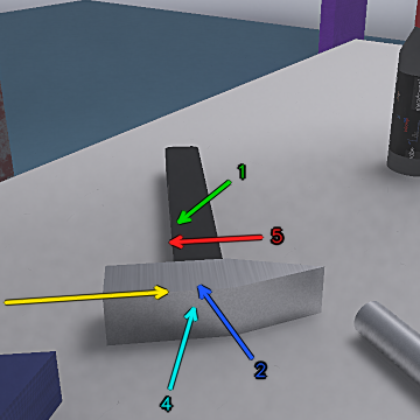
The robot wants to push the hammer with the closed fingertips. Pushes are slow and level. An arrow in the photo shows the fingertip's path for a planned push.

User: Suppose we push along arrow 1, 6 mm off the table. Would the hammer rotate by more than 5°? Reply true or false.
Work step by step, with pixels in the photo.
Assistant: The push goes from (228, 182) to (179, 221).
In the photo, it goes mostly left.
The center of mass is at (195, 287). Projected to the push's height, it's at (195, 300).
The push's line passes above the center of mass.
Pushing left, above the center of mass, turns it counterclockwise.
Answer: true
